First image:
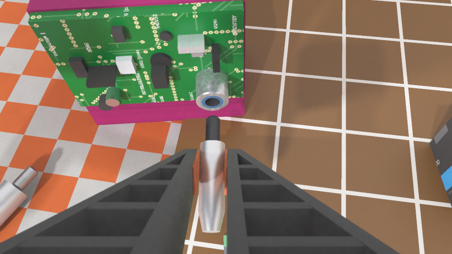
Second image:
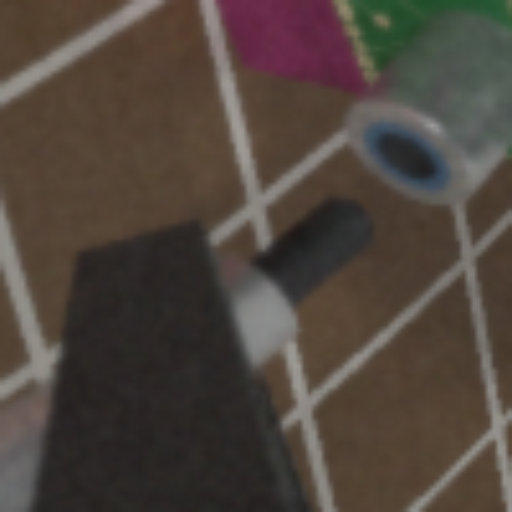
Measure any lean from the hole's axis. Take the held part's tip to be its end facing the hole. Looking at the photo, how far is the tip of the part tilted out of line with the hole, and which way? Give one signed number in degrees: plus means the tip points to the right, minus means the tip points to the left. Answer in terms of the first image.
3°
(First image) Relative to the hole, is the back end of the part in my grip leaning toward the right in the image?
No
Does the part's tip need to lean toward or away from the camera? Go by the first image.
It needs to lean away from the camera.
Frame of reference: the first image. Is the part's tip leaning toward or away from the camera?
It's leaning toward the camera.
